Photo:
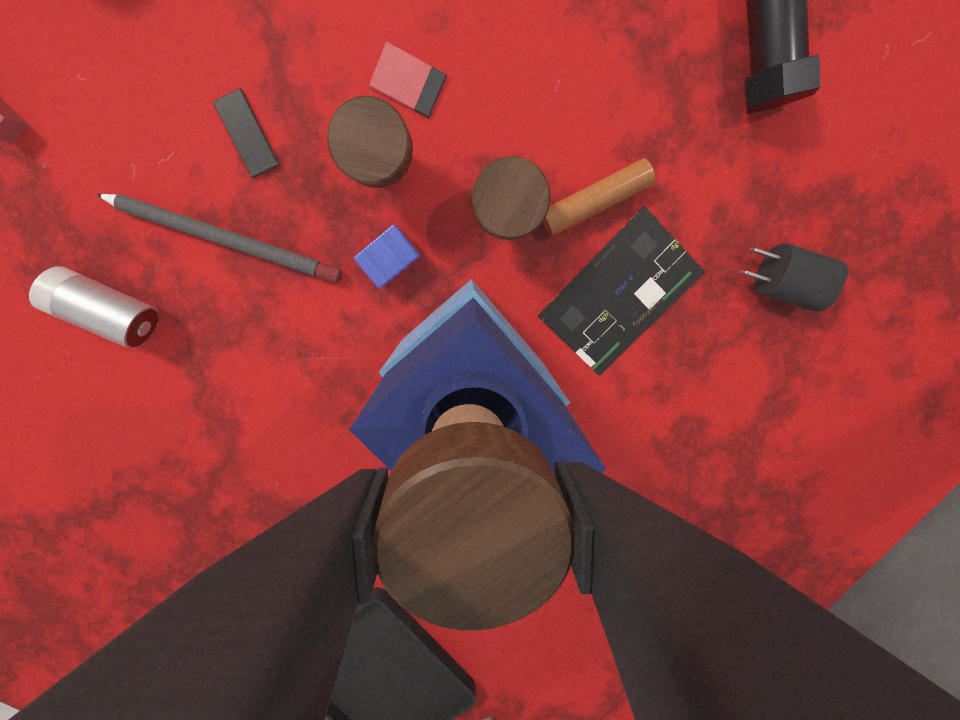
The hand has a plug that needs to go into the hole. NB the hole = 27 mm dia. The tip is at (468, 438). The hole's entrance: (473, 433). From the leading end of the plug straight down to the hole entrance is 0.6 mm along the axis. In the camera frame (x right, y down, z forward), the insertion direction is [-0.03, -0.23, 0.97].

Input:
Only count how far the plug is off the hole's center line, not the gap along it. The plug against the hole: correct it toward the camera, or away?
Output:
toward the camera
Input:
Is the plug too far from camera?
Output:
Yes
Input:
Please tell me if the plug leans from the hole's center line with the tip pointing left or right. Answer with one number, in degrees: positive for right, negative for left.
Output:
-1
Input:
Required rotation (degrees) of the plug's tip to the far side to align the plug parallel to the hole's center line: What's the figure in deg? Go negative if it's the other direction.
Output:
2
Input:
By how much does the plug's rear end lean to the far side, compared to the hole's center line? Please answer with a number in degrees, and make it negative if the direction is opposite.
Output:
2
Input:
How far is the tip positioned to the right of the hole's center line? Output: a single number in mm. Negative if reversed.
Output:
-1.5
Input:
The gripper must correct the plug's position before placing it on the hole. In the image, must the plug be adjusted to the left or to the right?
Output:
To the right
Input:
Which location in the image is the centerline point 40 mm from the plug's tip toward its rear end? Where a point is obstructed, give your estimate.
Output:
(473, 529)
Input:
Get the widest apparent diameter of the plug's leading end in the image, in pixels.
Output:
74 px
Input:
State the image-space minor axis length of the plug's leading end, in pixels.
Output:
67 px
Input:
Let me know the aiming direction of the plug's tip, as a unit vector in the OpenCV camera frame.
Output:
[-0.05, -0.27, 0.96]
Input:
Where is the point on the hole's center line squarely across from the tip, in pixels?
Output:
(473, 434)
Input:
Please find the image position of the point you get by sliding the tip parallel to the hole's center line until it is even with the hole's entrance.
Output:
(468, 438)
